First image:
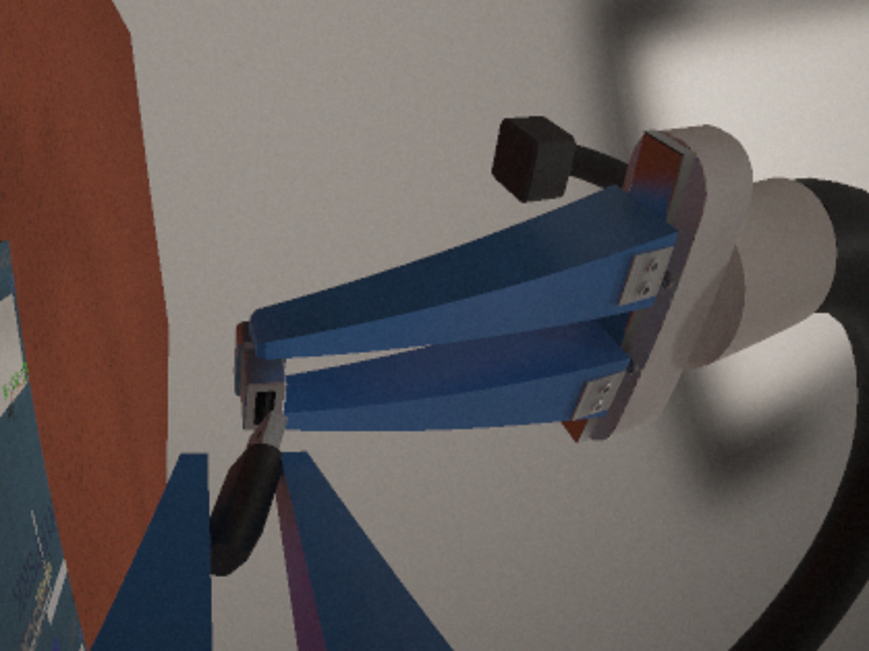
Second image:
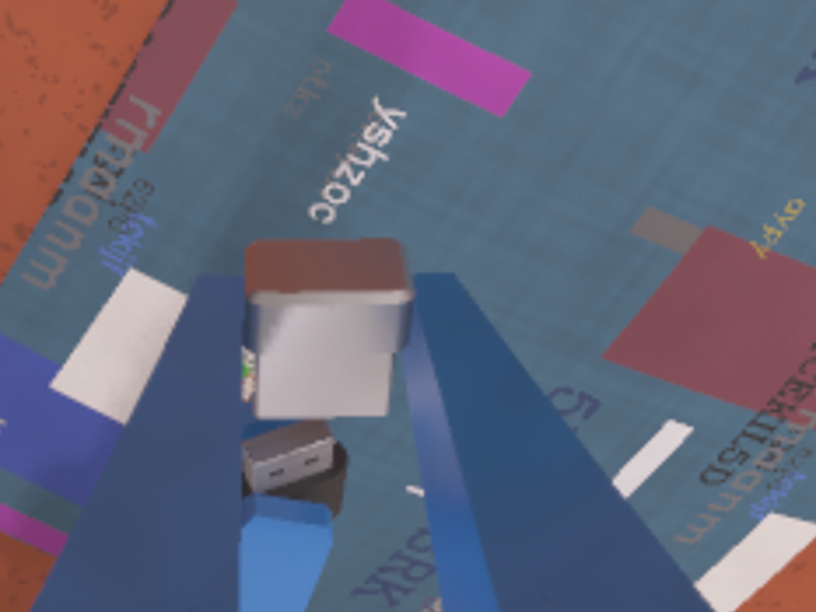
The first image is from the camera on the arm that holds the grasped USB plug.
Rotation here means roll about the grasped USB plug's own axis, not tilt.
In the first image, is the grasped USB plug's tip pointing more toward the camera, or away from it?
away
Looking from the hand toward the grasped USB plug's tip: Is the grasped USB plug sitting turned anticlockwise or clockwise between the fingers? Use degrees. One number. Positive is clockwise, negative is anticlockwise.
21
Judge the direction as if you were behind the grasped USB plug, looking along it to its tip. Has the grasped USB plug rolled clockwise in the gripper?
yes
